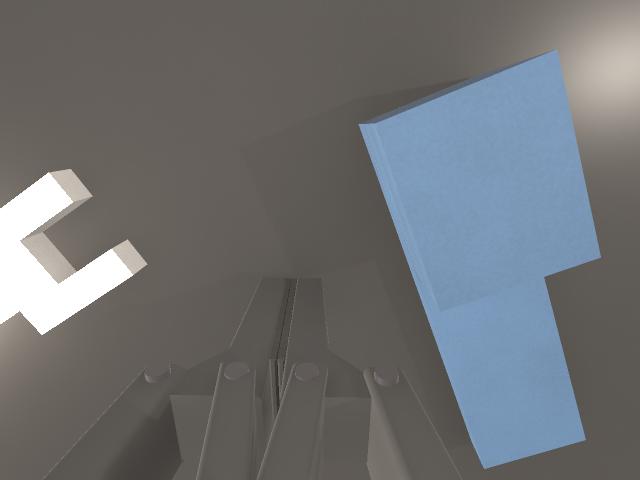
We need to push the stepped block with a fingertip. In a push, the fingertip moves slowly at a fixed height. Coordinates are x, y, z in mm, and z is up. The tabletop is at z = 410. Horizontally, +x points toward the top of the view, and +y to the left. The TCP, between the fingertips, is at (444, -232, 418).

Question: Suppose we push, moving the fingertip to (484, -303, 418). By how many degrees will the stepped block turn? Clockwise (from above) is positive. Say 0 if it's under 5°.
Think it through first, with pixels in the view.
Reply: The push goes from (292, 302) to (551, 172).
In the view, it goes mostly right.
The center of mass is at (474, 249). Projected to the push's height, it's at (466, 242).
The push's line passes above the center of mass.
Pushing right, above the center of mass, turns it clockwise.
Answer: 41
